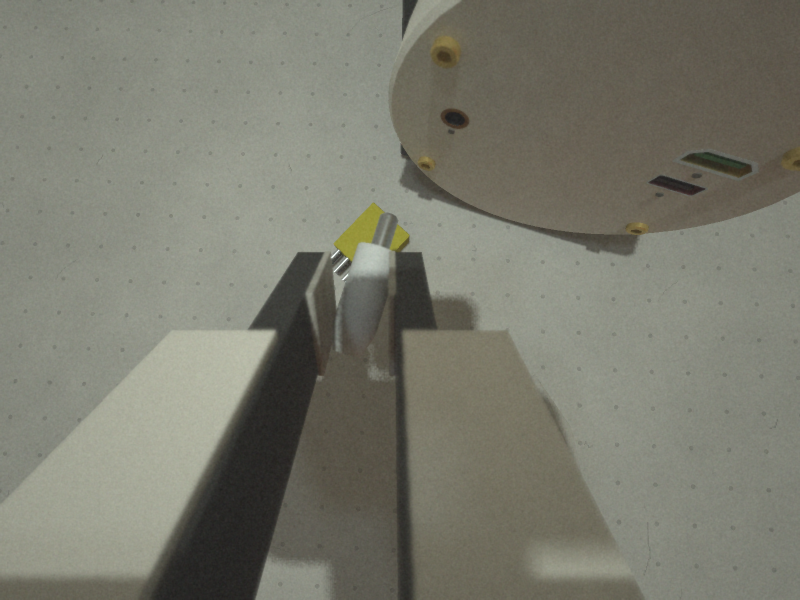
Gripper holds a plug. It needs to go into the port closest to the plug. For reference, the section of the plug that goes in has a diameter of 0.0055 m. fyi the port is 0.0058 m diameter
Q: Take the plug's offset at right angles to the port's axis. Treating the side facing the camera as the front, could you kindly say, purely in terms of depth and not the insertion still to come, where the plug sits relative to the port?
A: Behind it

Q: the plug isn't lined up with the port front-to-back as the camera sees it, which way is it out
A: back, away from the camera

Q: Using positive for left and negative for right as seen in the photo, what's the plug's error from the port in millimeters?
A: +8.7 mm

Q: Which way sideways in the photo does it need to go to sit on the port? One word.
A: right

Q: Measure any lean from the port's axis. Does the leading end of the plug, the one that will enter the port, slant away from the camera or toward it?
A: away

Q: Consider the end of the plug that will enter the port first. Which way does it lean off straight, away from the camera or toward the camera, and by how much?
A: Away from the camera, 1.6°

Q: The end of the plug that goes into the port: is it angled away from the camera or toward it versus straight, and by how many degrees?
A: Away from the camera, 1.6°
